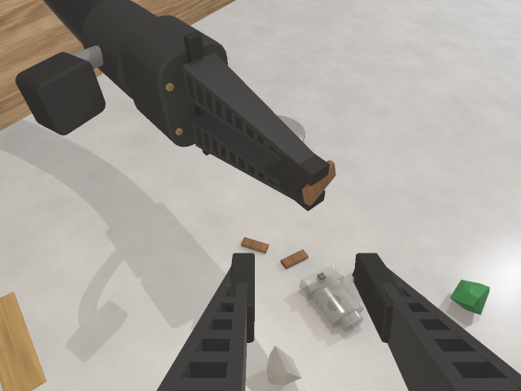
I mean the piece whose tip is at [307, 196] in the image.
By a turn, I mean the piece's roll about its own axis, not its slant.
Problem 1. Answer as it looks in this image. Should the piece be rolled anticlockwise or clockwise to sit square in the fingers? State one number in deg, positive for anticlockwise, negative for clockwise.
-15.7

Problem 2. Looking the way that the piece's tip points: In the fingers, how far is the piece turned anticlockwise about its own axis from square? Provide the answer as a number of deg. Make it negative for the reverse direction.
-15.7

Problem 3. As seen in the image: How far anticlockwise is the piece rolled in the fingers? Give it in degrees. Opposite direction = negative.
+15.7
